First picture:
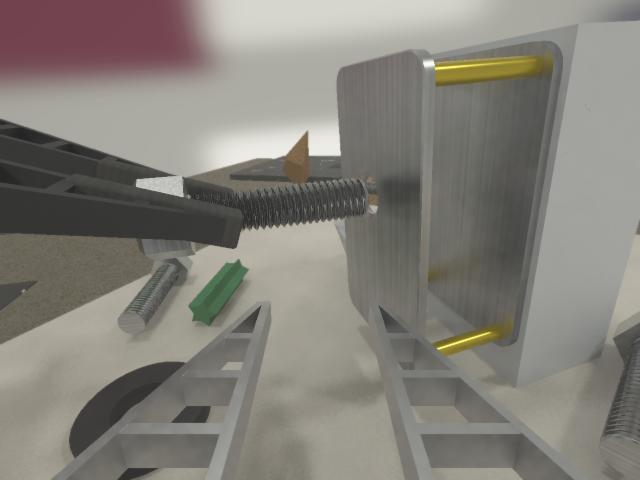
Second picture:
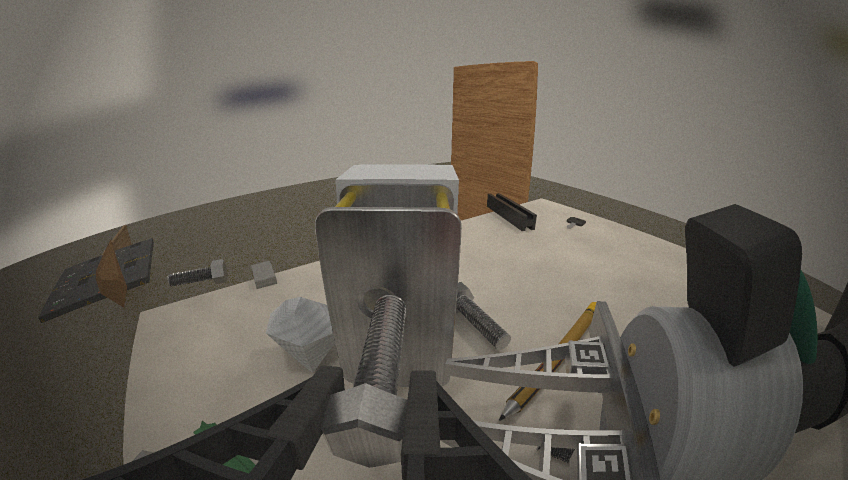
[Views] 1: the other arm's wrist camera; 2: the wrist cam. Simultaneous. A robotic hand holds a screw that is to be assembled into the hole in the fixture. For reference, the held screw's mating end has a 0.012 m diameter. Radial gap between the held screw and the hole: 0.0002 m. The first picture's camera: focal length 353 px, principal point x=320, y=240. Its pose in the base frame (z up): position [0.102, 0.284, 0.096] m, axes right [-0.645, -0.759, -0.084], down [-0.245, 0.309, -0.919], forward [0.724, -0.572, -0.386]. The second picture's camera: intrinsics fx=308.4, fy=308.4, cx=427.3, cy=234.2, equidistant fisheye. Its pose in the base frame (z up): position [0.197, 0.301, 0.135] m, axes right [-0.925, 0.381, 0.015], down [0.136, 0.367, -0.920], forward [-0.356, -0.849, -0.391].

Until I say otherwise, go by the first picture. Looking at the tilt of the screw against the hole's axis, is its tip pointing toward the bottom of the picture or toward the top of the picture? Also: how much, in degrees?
down, 3.2°
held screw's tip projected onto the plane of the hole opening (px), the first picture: x=373, y=195
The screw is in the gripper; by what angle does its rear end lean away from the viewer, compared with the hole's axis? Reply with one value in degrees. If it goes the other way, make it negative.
-0.8
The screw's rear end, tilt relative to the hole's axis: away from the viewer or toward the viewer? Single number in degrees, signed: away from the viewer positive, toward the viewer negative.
-0.8
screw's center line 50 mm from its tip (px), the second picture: x=370, y=415
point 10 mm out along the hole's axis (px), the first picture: x=336, y=200
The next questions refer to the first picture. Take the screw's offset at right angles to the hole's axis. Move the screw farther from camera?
Yes
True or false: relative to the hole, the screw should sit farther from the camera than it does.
True
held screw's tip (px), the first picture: x=360, y=197
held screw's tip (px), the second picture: x=390, y=307
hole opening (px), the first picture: x=365, y=195
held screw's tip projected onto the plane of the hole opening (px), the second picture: x=391, y=301
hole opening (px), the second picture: x=377, y=303
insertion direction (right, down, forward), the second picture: [0.00, -0.39, 0.92]
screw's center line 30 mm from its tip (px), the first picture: x=260, y=208
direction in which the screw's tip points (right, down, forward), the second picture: [0.00, -0.34, 0.94]
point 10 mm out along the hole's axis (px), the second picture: x=374, y=319
